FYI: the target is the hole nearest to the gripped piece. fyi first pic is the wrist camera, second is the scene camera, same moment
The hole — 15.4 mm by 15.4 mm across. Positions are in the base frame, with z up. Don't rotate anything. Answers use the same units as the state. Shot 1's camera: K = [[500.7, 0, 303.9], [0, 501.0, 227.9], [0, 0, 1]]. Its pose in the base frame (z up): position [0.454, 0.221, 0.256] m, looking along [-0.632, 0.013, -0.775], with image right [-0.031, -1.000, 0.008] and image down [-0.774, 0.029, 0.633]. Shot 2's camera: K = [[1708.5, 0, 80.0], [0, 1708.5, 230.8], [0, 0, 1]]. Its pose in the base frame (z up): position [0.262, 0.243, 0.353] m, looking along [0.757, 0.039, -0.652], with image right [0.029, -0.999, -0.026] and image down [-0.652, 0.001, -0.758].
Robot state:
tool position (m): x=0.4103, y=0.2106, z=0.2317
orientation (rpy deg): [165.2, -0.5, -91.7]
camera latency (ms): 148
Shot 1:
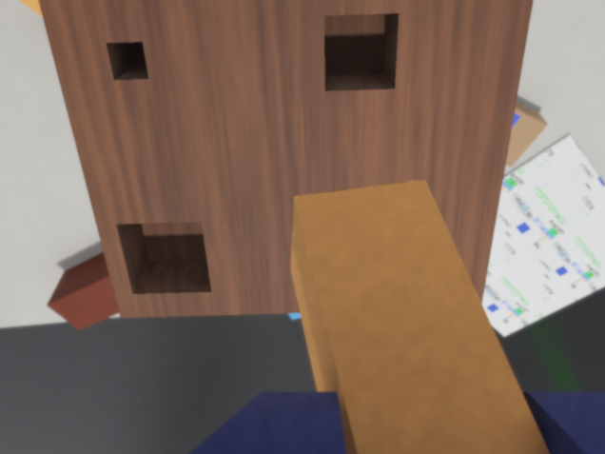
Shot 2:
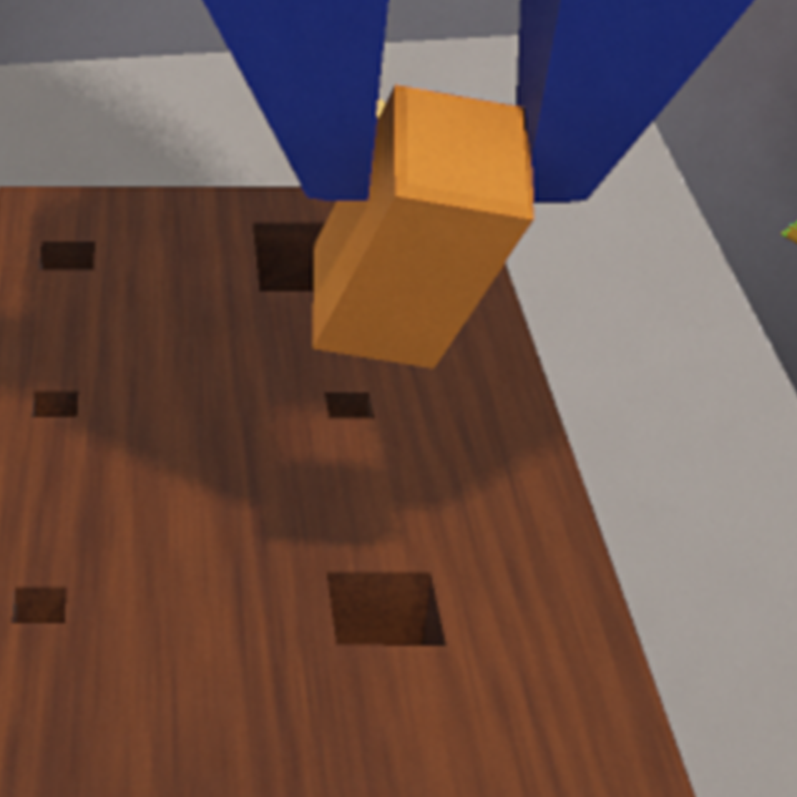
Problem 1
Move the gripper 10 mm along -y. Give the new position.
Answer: x=0.4103, y=0.2006, z=0.2317

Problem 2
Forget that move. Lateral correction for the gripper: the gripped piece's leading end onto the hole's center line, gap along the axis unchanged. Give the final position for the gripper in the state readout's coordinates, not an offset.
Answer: x=0.4204, y=0.2038, z=0.2297

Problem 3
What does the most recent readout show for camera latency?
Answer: 148 ms
